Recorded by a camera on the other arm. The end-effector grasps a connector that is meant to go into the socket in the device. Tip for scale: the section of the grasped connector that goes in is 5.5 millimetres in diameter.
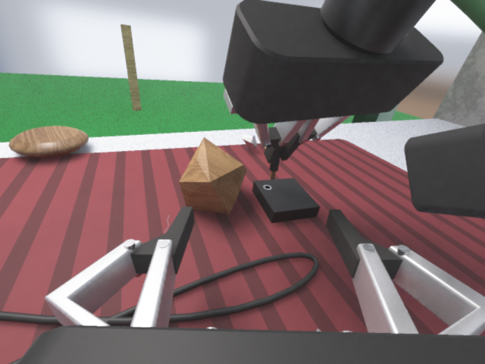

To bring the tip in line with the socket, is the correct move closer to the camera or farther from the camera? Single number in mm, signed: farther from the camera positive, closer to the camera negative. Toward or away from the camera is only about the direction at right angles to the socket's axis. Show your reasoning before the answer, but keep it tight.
Tip at (272, 178), socket at (267, 187)
Gap along the axis ≈ 9.7 mm
Pushed straight in, it lands at (270, 186)
Its miss has a component of 1.3 px farther from the camera
Scale that way ≈ 0.51 px/mm
Offset = 1.3 / 0.51 = 2.5 mm
Answer: -2.5
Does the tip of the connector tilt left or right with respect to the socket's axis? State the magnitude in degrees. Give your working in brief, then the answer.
Tip at (272, 178)
20 mm back along its center line: (274, 161)
If it were straight, that would be at (276, 161)
The difference has a component of 1.0 px left
At about 1.04 px/mm, that's 1.0 / 1.04 = 1.0 mm
Its rear end leans asin(1.0 / 20) = 3° that way, so its tip points right
Answer: right, 3 degrees
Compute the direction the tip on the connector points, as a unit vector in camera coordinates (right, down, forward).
[-0.06, 0.83, 0.56]
